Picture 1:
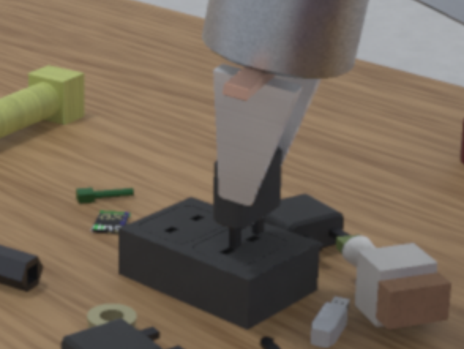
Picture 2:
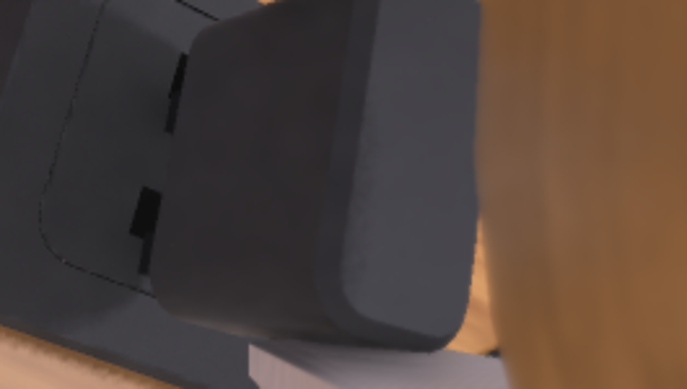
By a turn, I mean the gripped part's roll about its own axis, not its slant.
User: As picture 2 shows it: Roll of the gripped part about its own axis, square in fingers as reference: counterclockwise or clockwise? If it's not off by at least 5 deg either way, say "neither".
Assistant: clockwise
